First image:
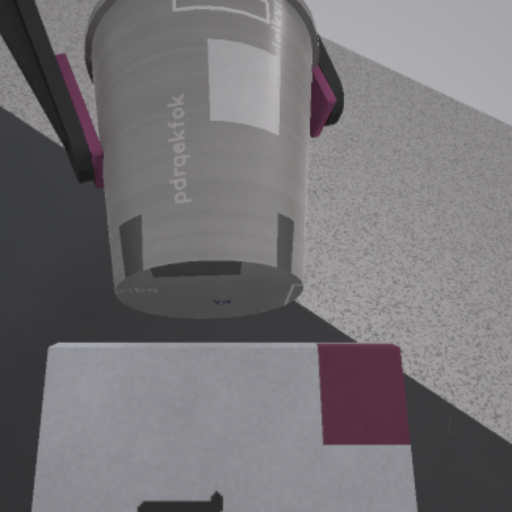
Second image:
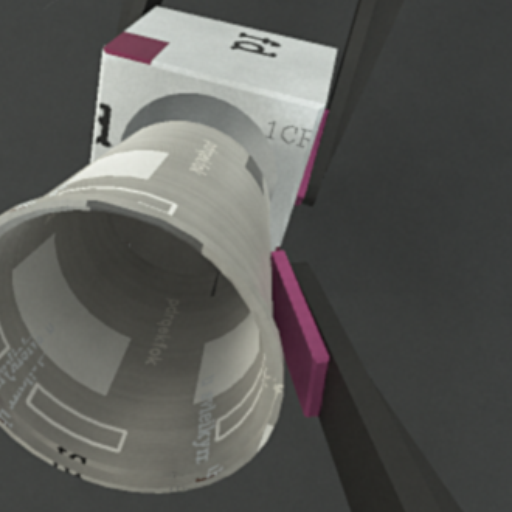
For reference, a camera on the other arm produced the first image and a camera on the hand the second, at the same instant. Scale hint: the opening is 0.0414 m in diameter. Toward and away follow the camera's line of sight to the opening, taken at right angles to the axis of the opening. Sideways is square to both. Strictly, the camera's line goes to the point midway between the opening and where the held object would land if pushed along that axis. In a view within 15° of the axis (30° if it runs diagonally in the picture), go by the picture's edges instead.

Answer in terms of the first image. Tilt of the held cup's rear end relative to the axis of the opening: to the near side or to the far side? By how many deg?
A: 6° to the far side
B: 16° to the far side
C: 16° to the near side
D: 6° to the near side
D
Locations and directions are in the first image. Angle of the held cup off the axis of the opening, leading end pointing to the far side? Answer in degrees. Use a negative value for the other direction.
6
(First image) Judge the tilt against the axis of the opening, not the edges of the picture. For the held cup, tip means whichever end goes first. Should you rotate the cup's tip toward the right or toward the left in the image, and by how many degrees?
Toward the left, 2°
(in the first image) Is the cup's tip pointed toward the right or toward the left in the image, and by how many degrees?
Toward the right, 2°
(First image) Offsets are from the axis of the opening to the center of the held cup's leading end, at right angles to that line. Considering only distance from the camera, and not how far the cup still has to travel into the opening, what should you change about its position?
Move it farther from the camera
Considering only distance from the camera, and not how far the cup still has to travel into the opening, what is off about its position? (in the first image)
It is too close to the camera
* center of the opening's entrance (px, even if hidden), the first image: (218, 379)
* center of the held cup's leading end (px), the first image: (209, 294)
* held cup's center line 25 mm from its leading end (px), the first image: (206, 185)
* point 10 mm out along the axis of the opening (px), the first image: (218, 333)
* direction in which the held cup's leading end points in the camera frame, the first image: [0.04, 0.98, -0.19]
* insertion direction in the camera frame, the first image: [0.00, 0.96, -0.29]
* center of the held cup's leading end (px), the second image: (183, 202)
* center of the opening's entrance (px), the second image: (194, 169)
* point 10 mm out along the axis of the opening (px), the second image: (184, 187)
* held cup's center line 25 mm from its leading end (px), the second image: (155, 256)
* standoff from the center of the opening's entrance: 18 mm
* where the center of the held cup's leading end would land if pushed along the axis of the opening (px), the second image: (202, 166)
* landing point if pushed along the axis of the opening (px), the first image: (209, 378)
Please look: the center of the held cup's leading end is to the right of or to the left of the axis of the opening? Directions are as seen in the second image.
right
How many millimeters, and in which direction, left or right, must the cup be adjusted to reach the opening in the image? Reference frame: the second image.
1 mm, left
